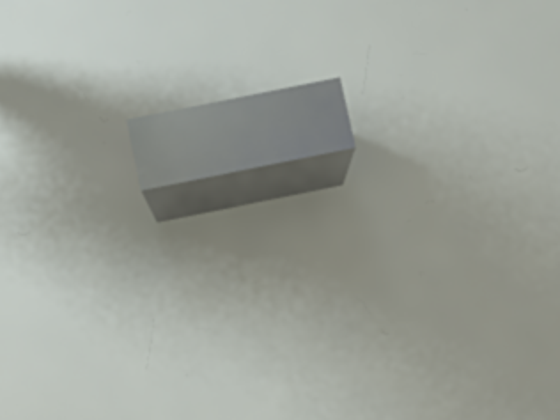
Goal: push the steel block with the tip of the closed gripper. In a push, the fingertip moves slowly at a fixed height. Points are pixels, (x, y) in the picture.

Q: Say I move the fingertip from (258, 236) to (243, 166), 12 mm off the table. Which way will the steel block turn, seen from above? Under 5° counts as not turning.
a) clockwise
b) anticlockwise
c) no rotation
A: c
